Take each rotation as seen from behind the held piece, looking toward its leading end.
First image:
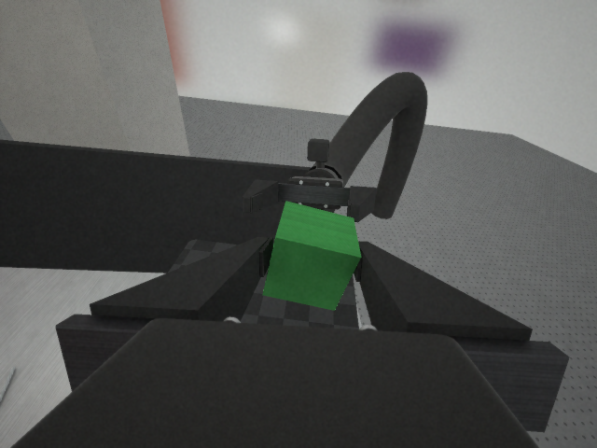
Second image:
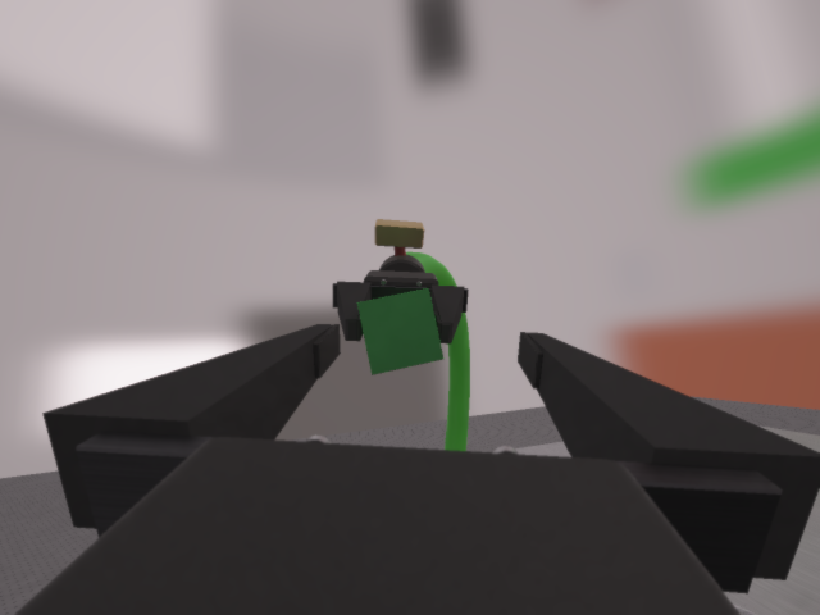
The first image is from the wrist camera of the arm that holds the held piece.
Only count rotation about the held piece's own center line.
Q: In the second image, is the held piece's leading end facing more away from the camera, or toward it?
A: Toward
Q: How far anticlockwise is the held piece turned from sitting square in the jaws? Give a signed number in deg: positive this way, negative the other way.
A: -13.9
